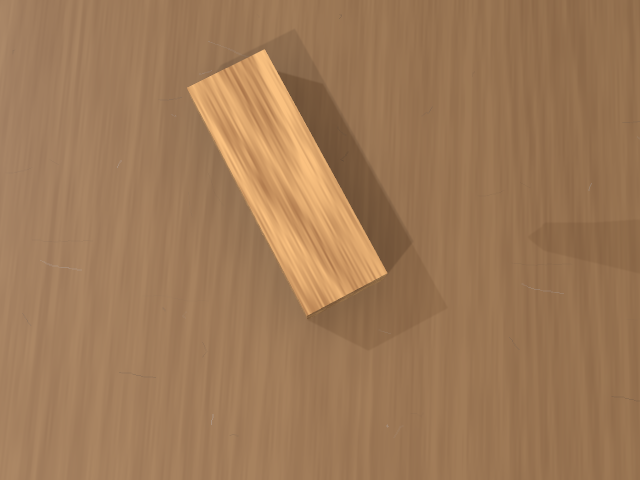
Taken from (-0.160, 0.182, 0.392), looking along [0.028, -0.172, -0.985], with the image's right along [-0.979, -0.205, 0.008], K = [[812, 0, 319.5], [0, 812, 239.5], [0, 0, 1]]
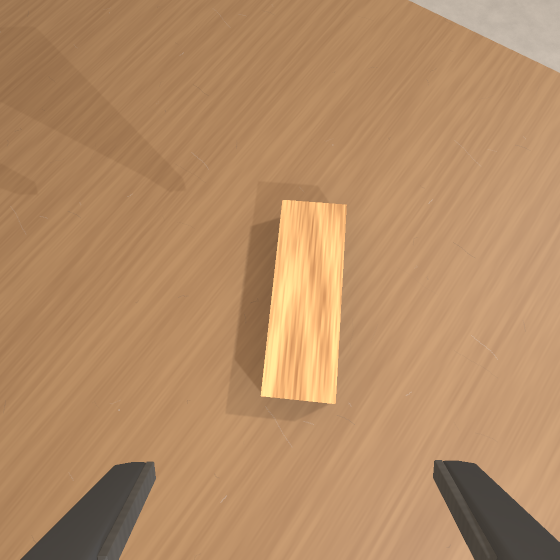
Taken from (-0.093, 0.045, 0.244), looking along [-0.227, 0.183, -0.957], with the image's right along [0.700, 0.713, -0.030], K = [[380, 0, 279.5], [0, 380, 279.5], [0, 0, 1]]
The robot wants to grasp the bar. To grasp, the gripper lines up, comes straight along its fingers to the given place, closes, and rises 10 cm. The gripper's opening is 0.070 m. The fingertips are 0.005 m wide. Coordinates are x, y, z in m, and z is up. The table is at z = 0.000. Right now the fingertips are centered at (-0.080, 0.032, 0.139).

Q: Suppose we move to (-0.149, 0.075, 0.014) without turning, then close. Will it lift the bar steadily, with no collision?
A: No.
